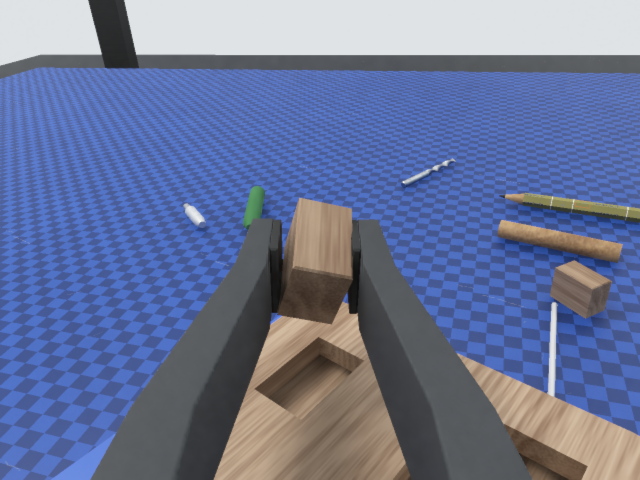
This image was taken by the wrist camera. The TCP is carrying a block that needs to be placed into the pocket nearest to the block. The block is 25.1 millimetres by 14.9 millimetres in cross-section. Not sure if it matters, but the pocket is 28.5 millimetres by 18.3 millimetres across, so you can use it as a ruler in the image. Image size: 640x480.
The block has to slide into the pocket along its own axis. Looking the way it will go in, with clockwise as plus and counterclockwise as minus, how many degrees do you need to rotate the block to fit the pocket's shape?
+40°

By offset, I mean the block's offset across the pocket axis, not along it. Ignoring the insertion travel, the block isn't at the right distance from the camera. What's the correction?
Bring it closer to the camera.

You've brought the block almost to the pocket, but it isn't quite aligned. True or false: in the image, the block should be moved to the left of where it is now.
True

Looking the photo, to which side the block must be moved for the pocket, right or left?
Left

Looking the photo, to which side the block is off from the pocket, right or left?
Right

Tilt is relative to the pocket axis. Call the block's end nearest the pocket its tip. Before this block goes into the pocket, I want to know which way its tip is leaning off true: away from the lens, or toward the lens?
Away from the lens

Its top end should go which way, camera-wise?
Away from the camera.

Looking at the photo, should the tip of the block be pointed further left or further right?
It should be pointed further right.

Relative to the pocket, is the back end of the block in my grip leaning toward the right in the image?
Yes

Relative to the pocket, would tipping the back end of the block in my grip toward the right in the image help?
No
